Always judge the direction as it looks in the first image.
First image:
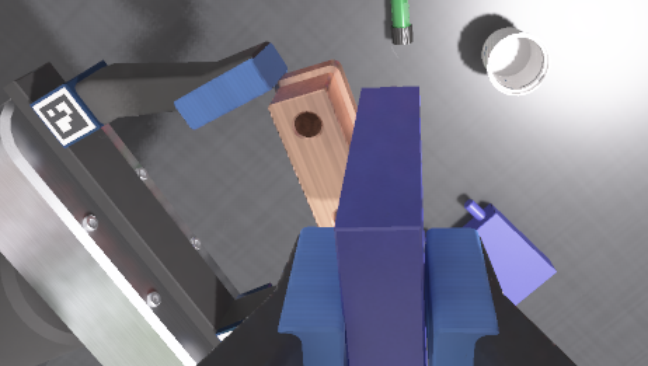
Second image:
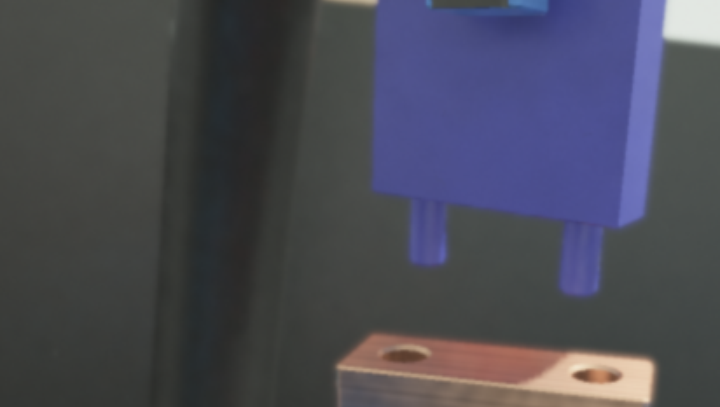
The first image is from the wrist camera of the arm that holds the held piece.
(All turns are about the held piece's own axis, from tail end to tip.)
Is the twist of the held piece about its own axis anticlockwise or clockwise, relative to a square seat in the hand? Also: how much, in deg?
Anticlockwise, 3°

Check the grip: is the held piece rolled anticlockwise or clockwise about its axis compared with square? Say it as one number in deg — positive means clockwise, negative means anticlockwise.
-3
